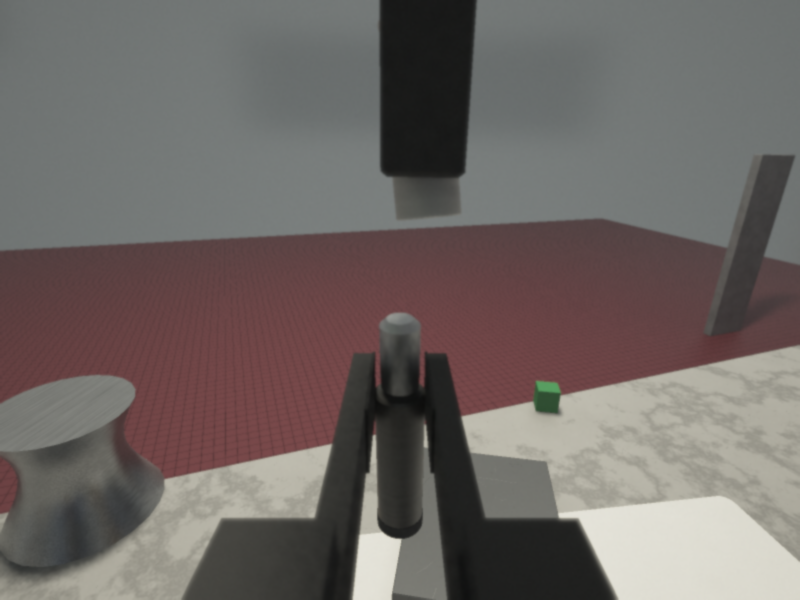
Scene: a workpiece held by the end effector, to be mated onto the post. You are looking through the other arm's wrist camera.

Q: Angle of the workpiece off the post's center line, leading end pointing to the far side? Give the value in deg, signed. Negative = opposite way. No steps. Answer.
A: -12

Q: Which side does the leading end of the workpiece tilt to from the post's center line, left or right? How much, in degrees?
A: 6° right

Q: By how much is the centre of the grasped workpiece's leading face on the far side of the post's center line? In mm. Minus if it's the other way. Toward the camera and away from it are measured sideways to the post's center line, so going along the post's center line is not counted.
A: 0
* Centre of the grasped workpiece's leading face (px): (428, 217)
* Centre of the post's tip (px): (400, 318)
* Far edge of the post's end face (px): (400, 312)
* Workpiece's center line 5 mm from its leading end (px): (427, 194)
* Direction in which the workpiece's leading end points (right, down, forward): [0.10, 0.98, 0.19]
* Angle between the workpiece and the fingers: 13°
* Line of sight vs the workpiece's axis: 89°
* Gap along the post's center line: 25 mm
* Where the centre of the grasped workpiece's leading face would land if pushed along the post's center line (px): (426, 319)
